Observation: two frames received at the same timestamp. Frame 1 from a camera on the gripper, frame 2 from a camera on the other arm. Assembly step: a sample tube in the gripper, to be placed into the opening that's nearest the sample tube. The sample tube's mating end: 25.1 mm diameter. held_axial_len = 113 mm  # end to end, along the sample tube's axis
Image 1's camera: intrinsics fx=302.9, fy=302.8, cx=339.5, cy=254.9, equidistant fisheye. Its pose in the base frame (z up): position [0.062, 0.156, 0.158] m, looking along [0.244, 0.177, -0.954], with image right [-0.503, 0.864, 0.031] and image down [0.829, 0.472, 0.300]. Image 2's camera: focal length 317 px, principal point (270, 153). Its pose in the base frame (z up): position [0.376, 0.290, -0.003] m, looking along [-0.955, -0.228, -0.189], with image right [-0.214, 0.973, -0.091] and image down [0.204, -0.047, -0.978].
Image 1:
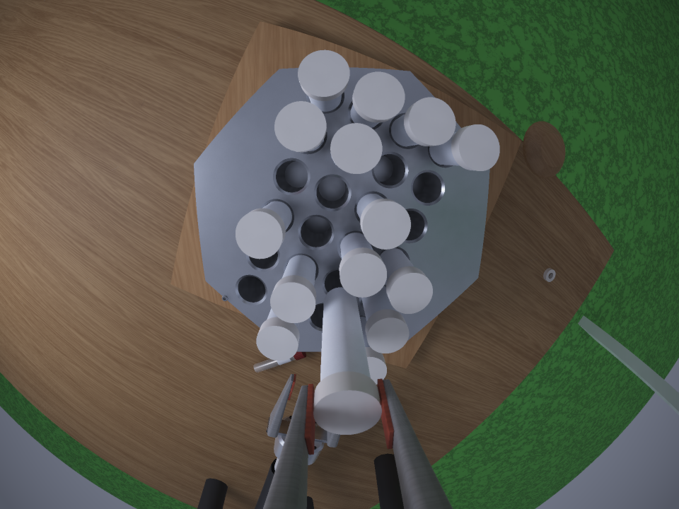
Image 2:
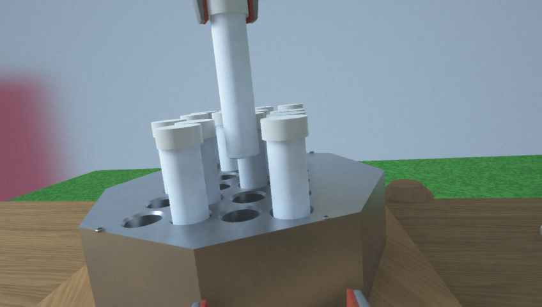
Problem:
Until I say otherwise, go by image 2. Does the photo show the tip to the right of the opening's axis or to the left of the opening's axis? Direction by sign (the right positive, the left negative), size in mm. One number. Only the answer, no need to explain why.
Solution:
-0.2

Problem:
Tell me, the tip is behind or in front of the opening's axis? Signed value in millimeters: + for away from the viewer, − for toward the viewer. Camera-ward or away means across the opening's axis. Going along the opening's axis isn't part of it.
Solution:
-0.2

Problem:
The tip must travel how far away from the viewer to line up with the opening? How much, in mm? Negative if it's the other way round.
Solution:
0.2
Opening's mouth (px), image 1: (339, 284)
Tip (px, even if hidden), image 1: (340, 301)
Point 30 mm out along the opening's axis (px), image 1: (340, 299)
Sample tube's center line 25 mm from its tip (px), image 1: (341, 318)
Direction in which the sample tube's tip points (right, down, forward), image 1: [-0.03, -0.30, 0.95]
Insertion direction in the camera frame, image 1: [-0.03, -0.30, 0.95]
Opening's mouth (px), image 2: (248, 196)
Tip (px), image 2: (243, 155)
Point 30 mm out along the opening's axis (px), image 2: (244, 159)
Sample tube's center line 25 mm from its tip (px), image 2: (239, 123)
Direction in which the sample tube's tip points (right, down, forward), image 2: [0.09, 0.98, 0.19]
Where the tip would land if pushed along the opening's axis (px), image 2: (248, 196)
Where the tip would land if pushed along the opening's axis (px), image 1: (339, 284)
